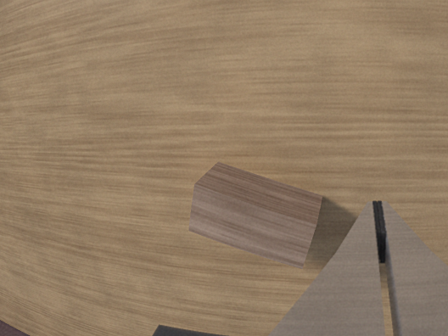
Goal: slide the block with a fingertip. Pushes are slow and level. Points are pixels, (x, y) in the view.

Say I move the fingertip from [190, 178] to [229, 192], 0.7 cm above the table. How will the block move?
It slides along with almost no turn.
